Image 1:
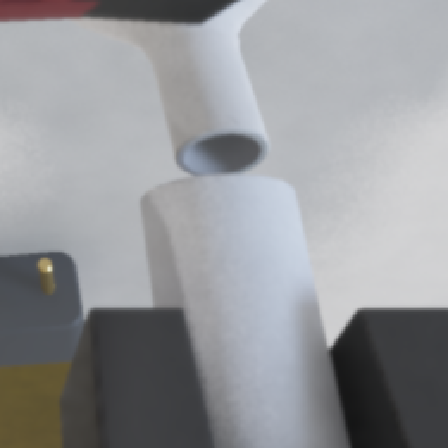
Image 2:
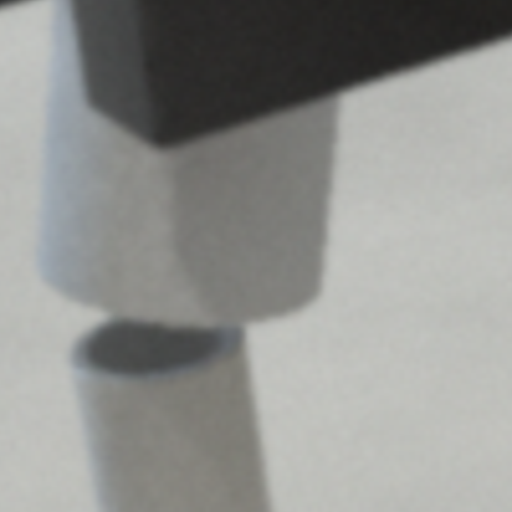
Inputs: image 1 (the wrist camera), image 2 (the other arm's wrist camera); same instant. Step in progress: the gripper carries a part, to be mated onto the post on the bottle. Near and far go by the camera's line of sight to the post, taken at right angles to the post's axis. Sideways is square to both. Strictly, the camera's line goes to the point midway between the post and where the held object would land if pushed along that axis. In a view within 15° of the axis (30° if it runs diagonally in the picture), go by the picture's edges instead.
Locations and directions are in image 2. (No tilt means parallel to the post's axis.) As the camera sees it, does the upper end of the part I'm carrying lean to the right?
Yes

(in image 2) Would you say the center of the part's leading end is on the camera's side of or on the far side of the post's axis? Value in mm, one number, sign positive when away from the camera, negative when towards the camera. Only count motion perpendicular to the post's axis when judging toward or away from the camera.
-1

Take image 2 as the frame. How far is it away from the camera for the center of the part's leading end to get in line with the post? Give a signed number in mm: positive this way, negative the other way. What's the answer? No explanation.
1

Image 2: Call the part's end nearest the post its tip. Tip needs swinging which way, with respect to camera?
Away from the camera.

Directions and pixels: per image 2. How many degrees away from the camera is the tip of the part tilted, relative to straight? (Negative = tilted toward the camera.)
-5°
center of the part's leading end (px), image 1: (215, 195)
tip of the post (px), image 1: (222, 154)
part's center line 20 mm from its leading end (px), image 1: (251, 405)
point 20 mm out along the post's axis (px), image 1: (275, 342)
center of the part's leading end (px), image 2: (179, 278)
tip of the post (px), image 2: (156, 341)
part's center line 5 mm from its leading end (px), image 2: (186, 193)
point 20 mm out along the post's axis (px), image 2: (101, 11)
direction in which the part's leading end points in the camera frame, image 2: [-0.12, 0.93, 0.34]
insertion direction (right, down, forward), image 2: [0.09, 0.89, 0.46]
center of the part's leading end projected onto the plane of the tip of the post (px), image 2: (190, 342)
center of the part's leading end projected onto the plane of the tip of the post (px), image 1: (206, 161)

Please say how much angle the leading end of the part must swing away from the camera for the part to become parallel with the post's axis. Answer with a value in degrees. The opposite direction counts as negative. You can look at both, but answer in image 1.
13

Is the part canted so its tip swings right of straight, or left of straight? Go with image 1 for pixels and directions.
Right

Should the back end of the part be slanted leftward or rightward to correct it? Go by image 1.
It should be slanted rightward.
